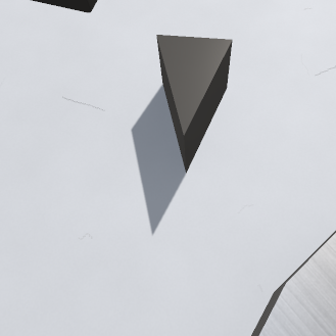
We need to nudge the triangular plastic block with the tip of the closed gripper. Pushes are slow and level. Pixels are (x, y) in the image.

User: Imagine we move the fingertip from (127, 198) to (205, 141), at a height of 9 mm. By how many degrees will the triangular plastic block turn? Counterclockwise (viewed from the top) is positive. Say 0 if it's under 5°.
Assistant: 62
